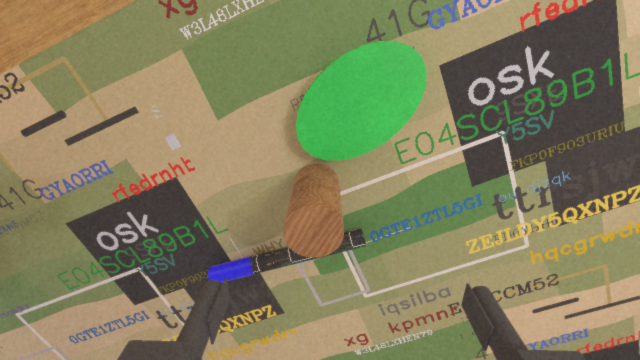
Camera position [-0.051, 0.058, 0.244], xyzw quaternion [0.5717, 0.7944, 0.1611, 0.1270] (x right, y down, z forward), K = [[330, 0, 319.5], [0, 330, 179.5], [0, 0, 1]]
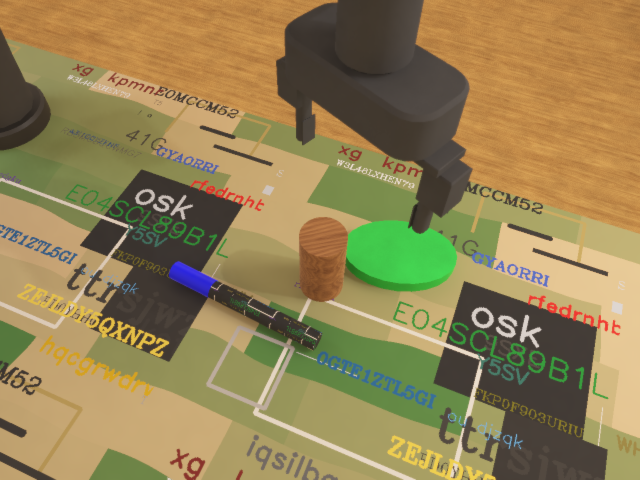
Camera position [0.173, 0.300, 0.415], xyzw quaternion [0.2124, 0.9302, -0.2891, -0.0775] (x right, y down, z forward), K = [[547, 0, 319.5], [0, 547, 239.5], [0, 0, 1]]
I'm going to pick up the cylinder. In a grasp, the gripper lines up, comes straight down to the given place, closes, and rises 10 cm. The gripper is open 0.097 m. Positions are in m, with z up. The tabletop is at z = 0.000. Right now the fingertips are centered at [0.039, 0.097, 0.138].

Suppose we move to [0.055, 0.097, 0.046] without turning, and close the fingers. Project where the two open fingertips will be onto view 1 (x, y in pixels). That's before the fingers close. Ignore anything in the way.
[259, 212] and [401, 215]

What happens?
It's held firmly, and lifts cleanly.
